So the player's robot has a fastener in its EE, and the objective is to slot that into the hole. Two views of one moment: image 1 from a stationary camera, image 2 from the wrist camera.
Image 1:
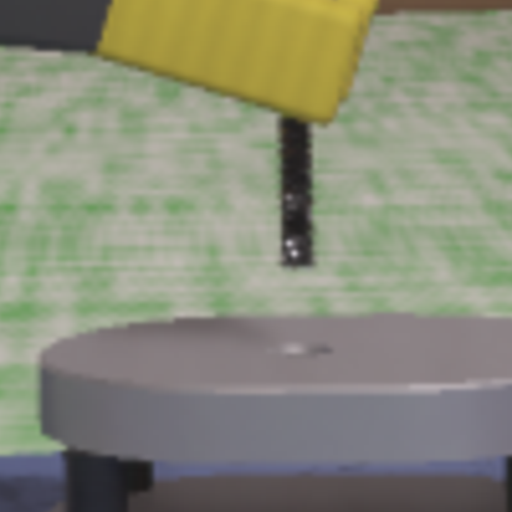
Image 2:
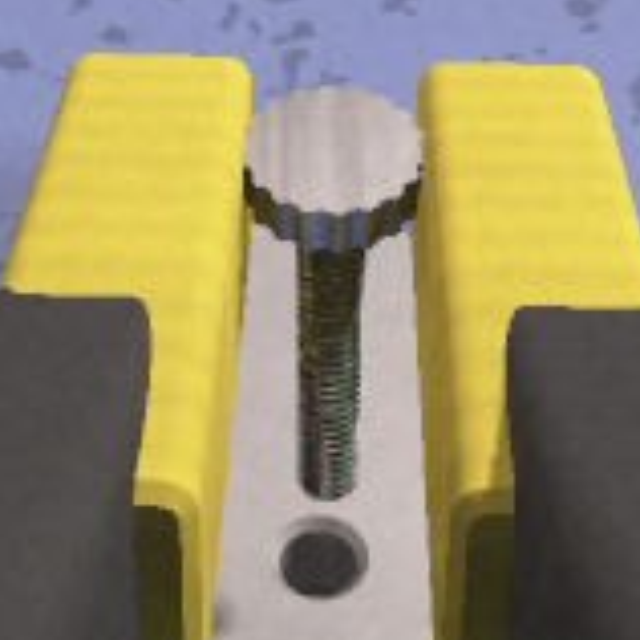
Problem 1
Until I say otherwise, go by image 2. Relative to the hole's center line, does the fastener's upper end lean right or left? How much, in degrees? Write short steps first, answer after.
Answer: Tip at x=327, y=478
20 mm back along its center line: x=332, y=175
If it were straight, that would be at x=335, y=176
The difference has a component of 2.9 px left
At about 25.42 px/mm, that's 2.9 / 25.42 = 0.1 mm
Its upper end leans asin(0.1 / 20) = 0° that way
So: 0°
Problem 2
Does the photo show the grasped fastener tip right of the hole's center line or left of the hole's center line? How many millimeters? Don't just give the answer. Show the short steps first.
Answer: Tip at x=327, y=478, hole at x=318, y=557
Gap along the axis ≈ 6.7 mm
Pushed straight in, it lands at x=325, y=556
Its miss has a component of 7.0 px right
Scale that way ≈ 19.95 px/mm
Offset = 7.0 / 19.95 = 0.4 mm
So: 0.4 mm right
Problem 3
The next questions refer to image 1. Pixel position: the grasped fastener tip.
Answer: x=298, y=267
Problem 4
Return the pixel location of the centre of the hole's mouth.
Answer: x=299, y=350
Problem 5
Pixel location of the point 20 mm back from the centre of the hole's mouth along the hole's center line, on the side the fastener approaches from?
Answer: x=293, y=99
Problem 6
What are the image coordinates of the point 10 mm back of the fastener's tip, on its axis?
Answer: x=295, y=141
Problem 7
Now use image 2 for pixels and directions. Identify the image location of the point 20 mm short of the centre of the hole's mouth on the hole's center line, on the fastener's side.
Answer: x=324, y=290
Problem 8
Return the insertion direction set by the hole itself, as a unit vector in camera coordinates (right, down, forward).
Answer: [-0.03, 0.67, 0.74]
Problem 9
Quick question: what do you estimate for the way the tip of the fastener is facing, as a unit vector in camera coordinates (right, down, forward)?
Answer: [-0.02, 0.67, 0.74]
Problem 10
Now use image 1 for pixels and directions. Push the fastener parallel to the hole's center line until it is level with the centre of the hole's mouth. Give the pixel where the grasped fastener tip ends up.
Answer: x=300, y=350
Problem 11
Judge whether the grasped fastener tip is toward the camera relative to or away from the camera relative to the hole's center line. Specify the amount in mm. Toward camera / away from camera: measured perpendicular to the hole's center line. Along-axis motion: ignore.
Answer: 0.4 mm toward
